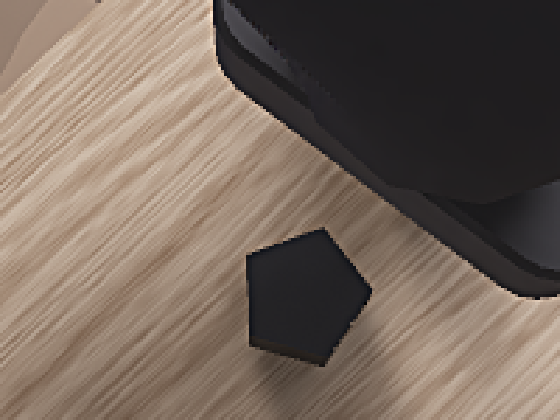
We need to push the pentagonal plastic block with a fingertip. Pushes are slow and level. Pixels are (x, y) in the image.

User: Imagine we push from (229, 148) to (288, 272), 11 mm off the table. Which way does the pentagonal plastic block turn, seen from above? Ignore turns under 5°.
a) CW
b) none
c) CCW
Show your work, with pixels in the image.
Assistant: In the image, it goes mostly down.
The center of mass is at (302, 299).
The push's line passes through the center of mass.
Pushing down, through the center of mass, slides it with almost no turn.
Answer: b
